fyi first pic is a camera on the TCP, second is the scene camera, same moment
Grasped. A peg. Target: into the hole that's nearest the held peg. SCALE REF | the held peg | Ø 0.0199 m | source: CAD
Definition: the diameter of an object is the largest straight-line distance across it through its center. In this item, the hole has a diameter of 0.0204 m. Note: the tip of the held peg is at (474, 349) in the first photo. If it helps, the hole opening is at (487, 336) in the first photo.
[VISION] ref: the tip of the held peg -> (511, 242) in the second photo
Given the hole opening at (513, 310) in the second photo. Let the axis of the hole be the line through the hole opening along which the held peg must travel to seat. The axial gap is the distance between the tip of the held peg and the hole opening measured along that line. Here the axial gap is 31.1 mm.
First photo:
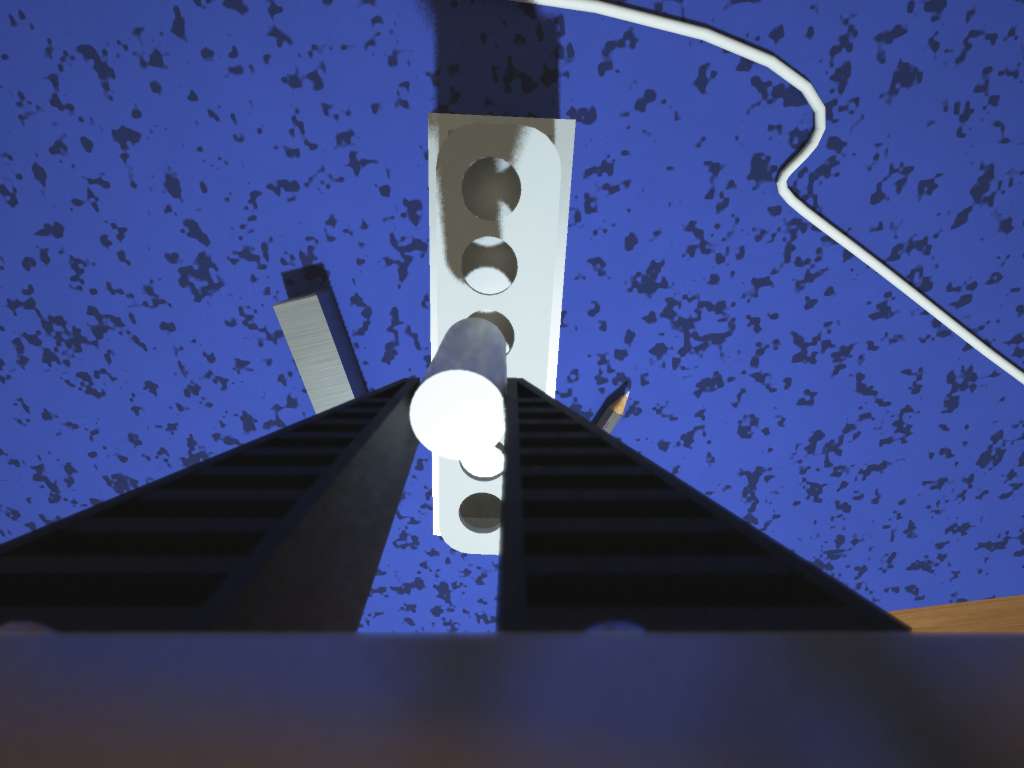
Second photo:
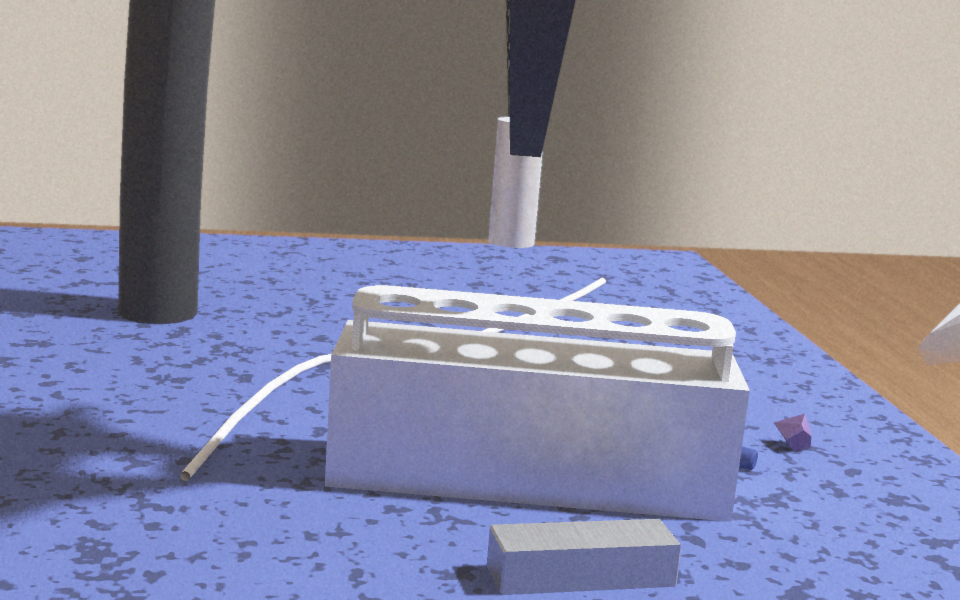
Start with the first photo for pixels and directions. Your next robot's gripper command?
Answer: Shift the peg 2.4 mm right and 3.6 mm down in the image. Then slide it straight in.
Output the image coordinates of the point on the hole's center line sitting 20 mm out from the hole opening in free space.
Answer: (484, 350)
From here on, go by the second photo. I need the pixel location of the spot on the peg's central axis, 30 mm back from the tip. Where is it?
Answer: (517, 174)
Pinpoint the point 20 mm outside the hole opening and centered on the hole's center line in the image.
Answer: (517, 266)
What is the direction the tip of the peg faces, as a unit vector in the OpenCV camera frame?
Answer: [-0.08, 0.96, 0.26]
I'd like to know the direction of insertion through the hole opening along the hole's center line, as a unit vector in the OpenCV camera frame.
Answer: [-0.08, 0.96, 0.27]
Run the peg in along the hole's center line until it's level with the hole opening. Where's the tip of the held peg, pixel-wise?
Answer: (505, 311)
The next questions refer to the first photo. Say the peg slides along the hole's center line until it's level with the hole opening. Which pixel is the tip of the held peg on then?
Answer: (480, 327)
